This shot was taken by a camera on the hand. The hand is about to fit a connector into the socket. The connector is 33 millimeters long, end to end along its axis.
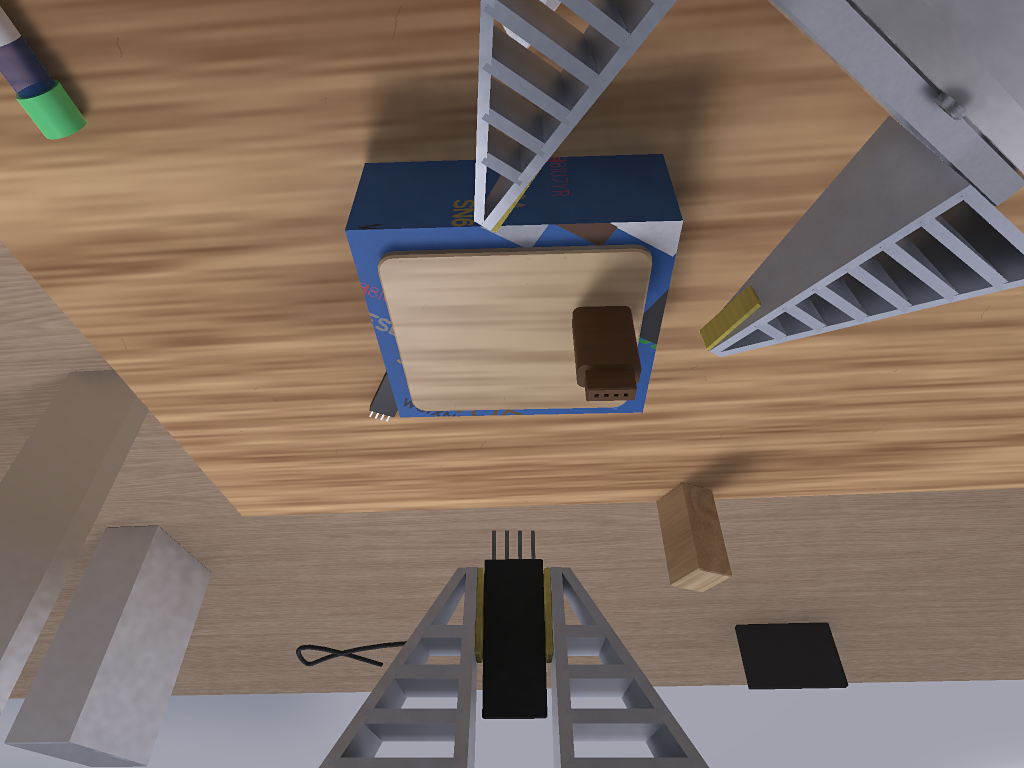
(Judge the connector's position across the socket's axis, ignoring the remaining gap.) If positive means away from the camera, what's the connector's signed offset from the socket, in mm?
-15.3 mm
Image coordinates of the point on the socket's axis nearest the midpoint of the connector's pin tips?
(632, 558)
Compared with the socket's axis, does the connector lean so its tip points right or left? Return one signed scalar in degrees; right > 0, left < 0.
1
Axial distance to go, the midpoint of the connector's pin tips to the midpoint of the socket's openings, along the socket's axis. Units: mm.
44.8 mm
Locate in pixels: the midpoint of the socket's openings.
(611, 395)
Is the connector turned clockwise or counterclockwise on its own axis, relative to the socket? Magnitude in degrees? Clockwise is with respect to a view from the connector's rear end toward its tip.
Clockwise, 2°
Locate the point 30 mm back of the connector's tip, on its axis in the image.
(514, 701)
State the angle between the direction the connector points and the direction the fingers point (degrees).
11°
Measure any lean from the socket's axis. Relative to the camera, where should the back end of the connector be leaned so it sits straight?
Toward the camera
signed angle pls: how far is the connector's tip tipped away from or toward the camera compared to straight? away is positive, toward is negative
-12°
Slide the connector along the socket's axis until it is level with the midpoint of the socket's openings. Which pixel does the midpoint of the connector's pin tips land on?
(513, 362)
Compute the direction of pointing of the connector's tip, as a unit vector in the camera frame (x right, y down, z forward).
[-0.01, -0.89, 0.46]
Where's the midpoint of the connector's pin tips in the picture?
(513, 530)
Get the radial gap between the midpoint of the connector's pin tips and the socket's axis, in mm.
28.5 mm
